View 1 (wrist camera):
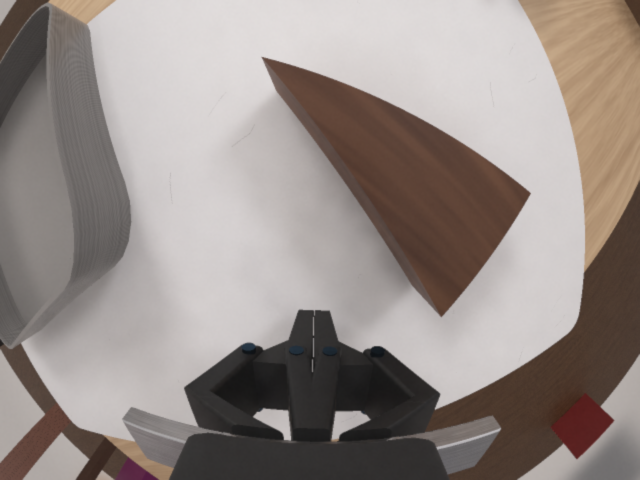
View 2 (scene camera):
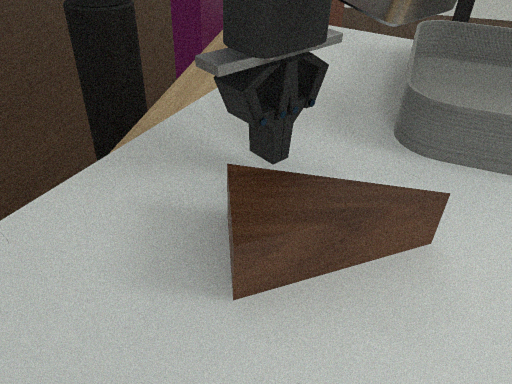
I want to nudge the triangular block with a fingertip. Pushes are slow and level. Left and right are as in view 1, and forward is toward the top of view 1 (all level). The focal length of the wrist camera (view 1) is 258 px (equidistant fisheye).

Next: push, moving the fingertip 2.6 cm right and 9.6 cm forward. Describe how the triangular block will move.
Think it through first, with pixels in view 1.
The push goes from (313, 331) to (377, 106).
In view 1, it goes mostly up.
The center of mass is at (414, 188).
The push's line passes left of the center of mass.
Pushing up, left of the center of mass, turns it clockwise.
Answer: It slides, and turns clockwise by about 35° (seen from above).

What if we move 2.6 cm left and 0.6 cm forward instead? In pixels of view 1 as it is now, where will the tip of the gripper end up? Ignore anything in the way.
(255, 319)

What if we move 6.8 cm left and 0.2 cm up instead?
(174, 324)
